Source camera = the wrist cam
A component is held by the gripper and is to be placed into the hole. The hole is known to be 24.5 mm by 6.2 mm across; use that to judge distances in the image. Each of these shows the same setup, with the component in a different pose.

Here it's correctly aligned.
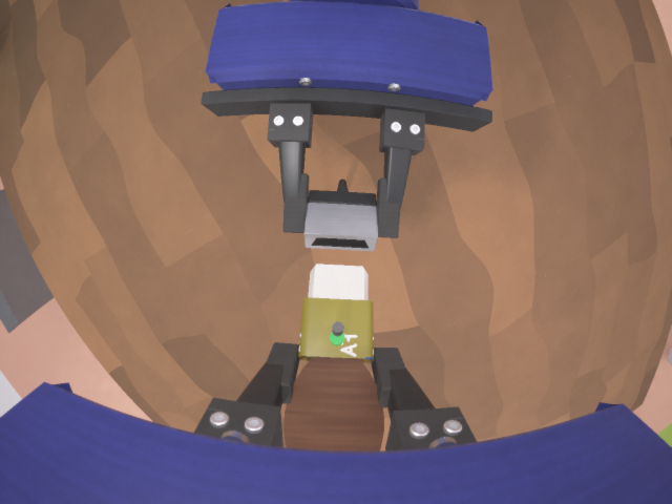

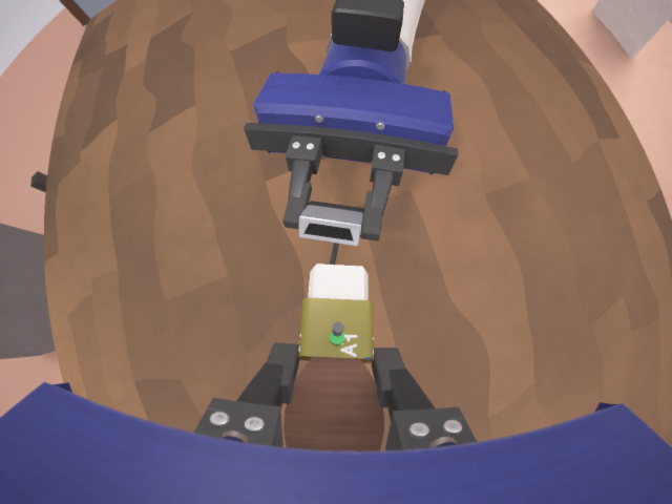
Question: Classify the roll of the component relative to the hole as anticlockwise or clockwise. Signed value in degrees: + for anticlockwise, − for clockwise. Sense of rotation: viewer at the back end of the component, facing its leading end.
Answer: 1

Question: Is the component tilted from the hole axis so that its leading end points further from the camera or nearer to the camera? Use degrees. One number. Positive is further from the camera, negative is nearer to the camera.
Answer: -28

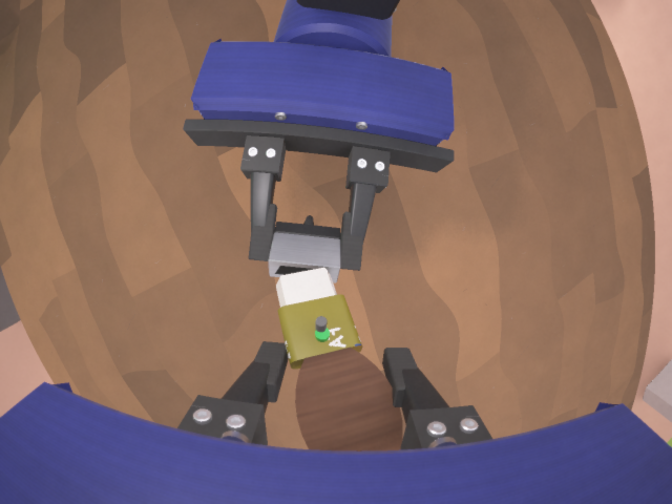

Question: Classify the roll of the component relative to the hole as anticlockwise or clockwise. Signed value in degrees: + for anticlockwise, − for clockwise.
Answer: 4

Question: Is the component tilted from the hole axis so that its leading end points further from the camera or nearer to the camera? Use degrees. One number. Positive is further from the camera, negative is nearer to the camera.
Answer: -1

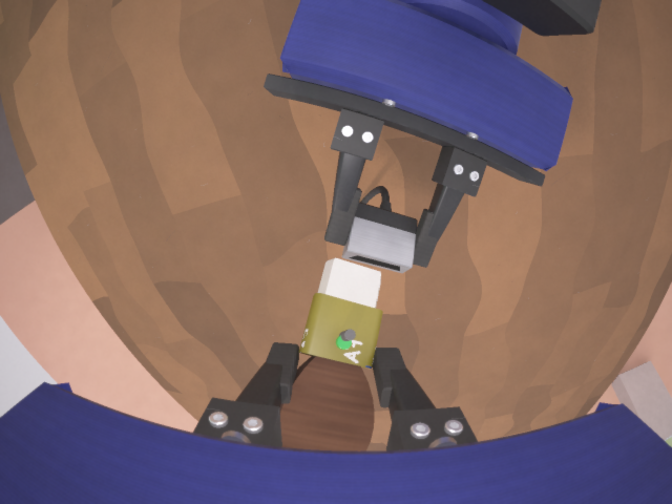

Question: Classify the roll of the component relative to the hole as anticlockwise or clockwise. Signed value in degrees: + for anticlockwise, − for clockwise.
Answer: -2

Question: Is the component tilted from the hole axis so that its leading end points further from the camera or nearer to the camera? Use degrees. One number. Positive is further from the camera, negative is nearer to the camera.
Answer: 4

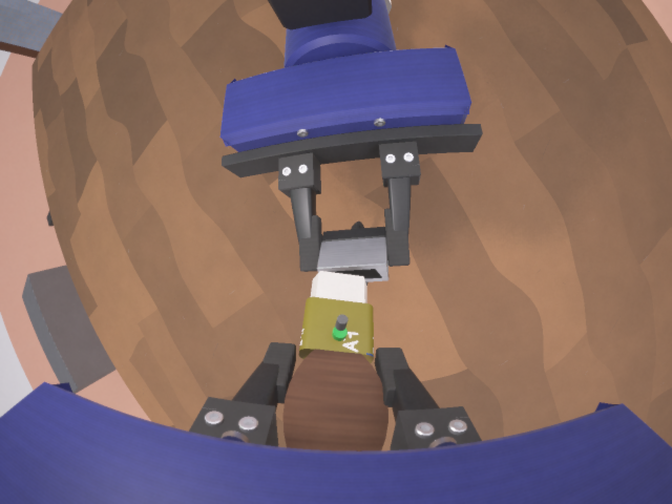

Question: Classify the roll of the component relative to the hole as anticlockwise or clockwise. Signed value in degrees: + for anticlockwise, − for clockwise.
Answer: -19

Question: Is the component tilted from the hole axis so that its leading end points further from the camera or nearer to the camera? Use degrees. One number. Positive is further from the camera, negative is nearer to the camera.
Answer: 0

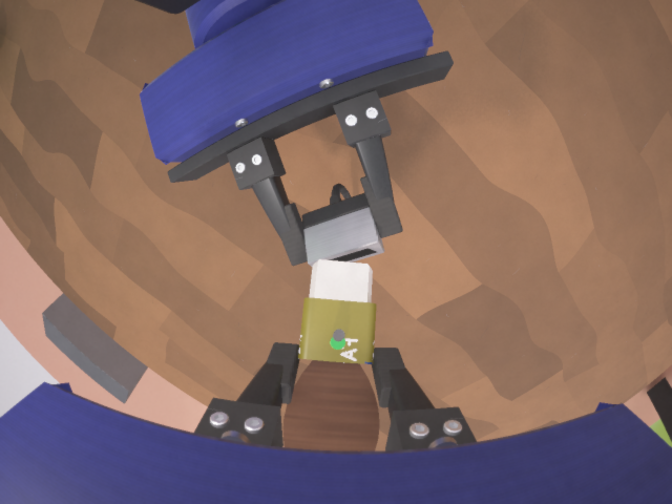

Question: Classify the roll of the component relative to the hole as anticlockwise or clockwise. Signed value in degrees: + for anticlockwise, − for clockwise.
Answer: -23

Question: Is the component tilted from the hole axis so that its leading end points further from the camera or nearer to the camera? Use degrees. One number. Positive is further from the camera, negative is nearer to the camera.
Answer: -4

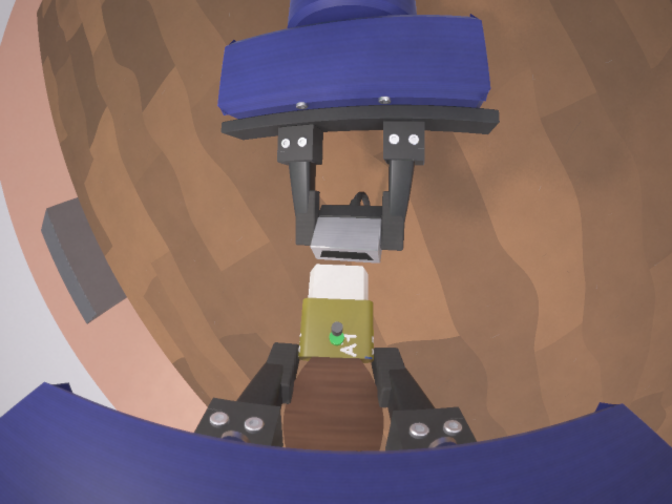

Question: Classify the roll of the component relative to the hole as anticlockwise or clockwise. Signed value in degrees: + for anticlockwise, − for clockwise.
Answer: -12

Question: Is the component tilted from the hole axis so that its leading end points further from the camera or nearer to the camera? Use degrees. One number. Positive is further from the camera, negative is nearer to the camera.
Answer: 2

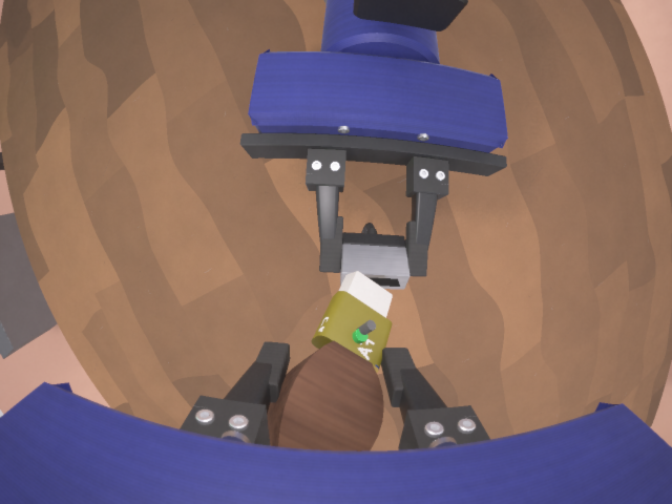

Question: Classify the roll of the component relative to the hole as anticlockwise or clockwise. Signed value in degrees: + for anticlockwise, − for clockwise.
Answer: -26

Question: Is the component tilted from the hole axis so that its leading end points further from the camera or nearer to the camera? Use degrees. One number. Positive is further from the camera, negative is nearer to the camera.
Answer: 12
